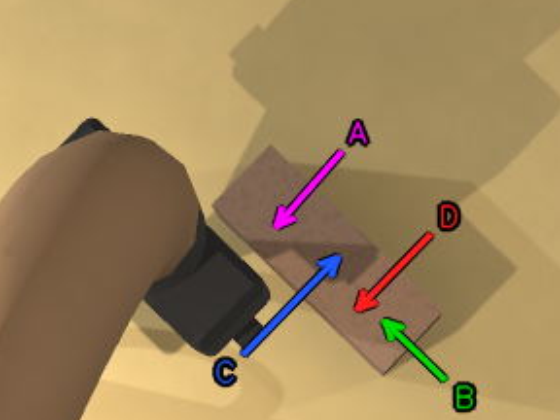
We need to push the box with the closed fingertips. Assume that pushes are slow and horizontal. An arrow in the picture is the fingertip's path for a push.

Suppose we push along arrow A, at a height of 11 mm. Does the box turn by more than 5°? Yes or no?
Yes
